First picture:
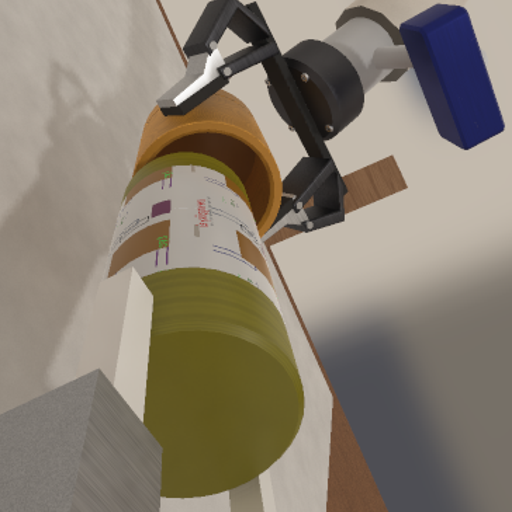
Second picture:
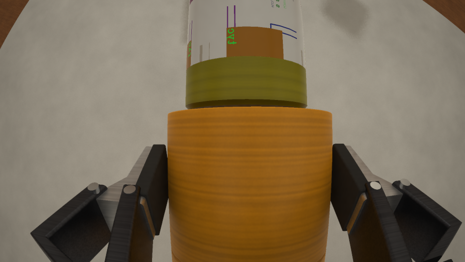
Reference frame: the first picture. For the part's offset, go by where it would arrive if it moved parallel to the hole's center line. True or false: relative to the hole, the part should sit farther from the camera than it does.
False

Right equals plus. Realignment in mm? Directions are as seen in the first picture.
11.3 mm

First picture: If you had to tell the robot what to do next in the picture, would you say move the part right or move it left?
I'd say move it right.

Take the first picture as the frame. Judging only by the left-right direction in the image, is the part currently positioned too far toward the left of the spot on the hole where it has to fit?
Yes
